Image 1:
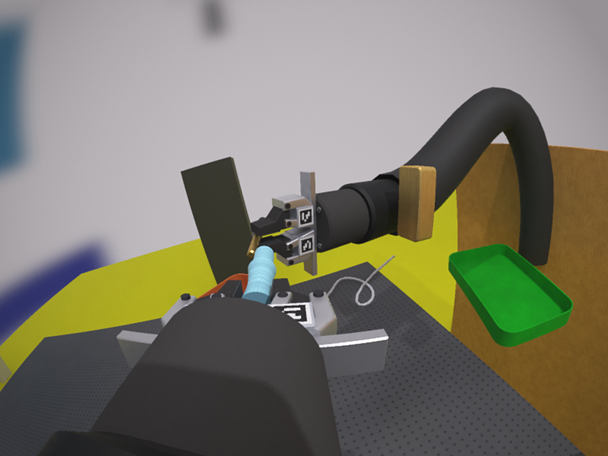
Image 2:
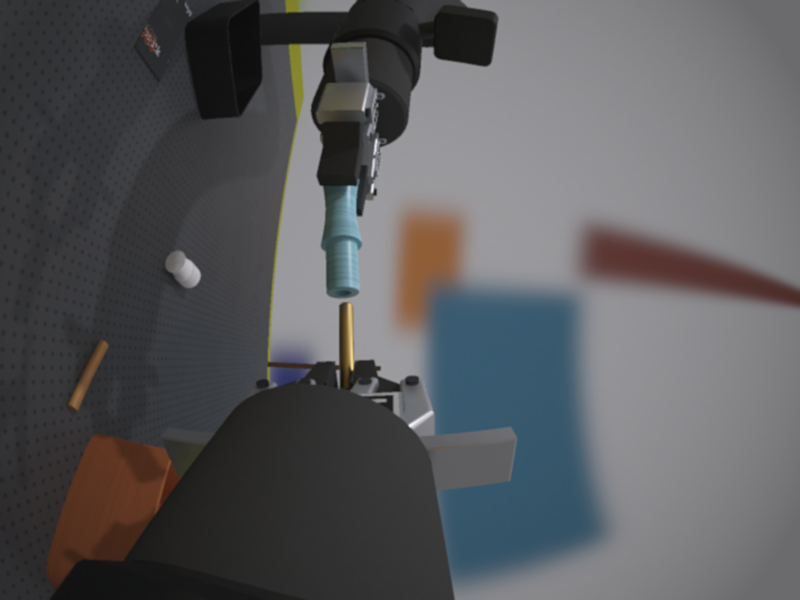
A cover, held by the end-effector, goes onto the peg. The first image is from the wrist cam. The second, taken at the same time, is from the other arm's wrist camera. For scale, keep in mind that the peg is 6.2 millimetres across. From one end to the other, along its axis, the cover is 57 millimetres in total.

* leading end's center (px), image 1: [264, 254]
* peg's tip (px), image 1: [251, 255]
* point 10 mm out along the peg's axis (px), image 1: [249, 261]
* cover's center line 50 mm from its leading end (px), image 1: [258, 297]
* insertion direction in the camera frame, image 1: [-0.06, -0.32, 0.95]
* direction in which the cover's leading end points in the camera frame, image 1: [-0.07, -0.36, 0.93]
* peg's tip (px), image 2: [346, 303]
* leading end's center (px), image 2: [343, 293]
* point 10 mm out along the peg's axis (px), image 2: [346, 281]
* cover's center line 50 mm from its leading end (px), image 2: [340, 192]
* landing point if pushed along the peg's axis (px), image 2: [343, 295]
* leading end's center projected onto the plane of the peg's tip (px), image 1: [264, 253]
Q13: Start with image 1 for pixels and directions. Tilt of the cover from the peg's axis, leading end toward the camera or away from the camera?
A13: toward
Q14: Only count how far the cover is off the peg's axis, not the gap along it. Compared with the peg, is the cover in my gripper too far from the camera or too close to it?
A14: It's too close to the camera.
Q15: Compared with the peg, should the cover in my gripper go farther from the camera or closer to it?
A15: It should go farther from the camera.
